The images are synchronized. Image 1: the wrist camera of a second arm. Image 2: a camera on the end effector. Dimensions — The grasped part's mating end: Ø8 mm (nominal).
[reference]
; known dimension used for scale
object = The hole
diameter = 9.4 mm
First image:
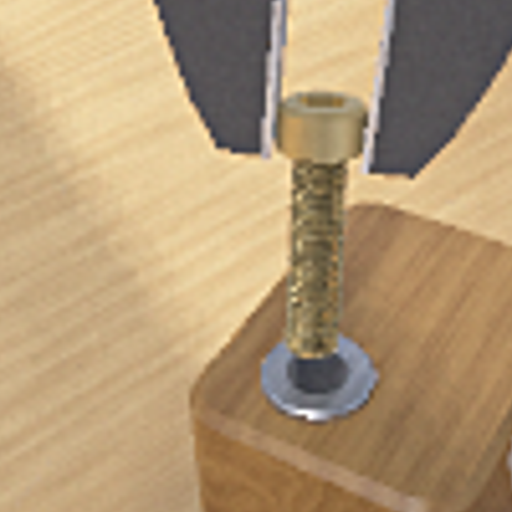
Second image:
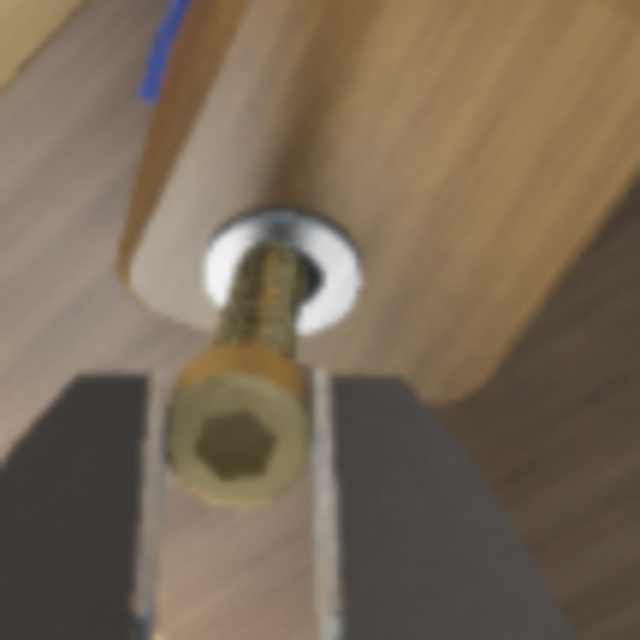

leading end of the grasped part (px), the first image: (311,346)
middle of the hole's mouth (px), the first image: (317,371)
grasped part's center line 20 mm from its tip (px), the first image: (317,221)
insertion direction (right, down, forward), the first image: [0.06, 0.72, 0.69]
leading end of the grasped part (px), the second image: (268,272)
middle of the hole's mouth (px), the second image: (282,278)
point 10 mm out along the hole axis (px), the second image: (275,341)
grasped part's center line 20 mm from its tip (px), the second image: (253,353)
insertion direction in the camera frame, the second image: [0.08, -0.63, 0.77]
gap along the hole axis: 2.4 mm
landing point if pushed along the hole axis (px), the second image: (270,258)
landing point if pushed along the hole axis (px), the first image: (311,357)

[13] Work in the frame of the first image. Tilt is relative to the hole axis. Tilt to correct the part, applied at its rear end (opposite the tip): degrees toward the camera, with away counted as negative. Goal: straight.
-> 17.9°

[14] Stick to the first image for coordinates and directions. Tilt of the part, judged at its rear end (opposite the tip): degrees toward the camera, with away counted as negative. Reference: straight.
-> -17.9°

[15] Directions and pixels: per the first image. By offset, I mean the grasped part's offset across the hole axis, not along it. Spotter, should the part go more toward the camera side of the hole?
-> Yes

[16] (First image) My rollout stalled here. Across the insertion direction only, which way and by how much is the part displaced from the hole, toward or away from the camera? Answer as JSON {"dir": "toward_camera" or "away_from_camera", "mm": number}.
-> {"dir": "away_from_camera", "mm": 2.8}

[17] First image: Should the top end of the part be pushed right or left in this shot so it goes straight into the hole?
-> Left.

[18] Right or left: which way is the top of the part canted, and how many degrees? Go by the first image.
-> Right, 2.2 degrees

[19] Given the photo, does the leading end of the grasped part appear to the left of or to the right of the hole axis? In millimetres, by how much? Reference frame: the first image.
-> 0.9 mm left
